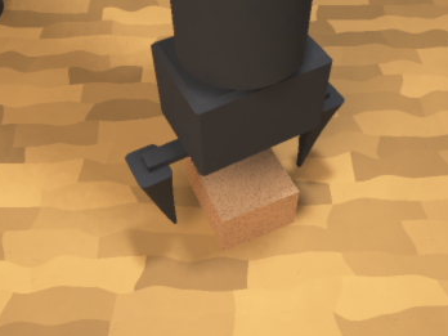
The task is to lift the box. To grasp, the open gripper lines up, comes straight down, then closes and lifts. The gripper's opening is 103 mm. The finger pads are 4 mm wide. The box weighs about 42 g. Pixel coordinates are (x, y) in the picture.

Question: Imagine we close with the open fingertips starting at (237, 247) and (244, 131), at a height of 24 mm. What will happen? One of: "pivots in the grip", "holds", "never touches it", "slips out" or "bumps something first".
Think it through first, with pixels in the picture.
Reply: Way in: clear.
The fingers overlap it by 17 mm from their tips.
Width at the pads: 81 mm
Once gripped, the pads press on it about 25° from head-on.
Weight: about 42 g
Center of mass: (239, 184), 2 mm horizontally from the middle of where it's gripped
The pads can hold that.
Answer: holds
